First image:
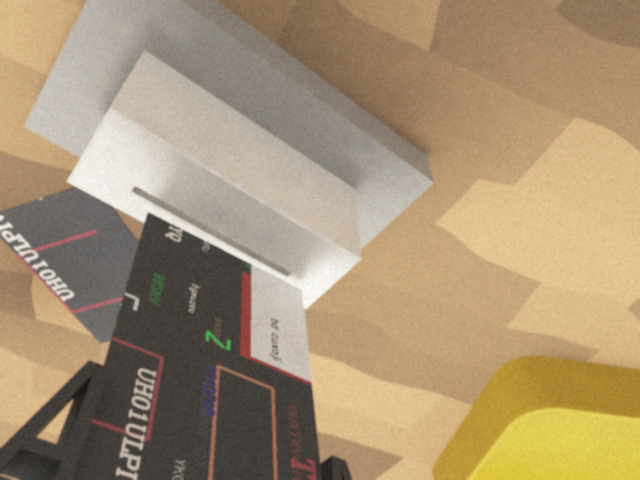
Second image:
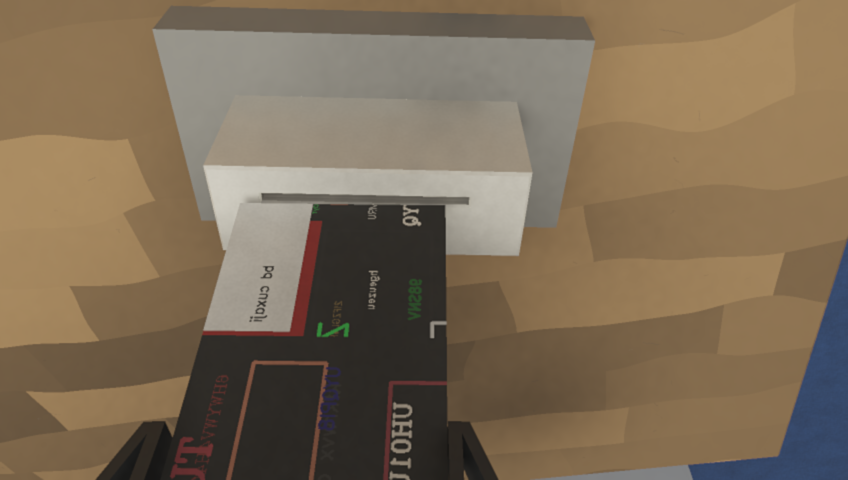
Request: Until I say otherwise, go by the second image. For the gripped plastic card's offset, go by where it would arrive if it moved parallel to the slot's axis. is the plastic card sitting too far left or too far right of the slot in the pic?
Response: too far left
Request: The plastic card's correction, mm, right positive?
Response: 5.8 mm
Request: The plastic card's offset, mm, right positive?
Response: -5.8 mm
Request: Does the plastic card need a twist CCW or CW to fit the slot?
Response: It needs a 2° twist CW.
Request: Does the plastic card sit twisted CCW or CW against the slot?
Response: It sits twisted 2° CCW.
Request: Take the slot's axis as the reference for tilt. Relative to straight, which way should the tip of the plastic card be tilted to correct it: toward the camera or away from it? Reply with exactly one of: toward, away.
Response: away
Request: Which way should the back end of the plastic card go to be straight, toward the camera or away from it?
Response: Toward the camera, by 8°.
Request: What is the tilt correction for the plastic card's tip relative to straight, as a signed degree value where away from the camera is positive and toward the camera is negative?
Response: +8°
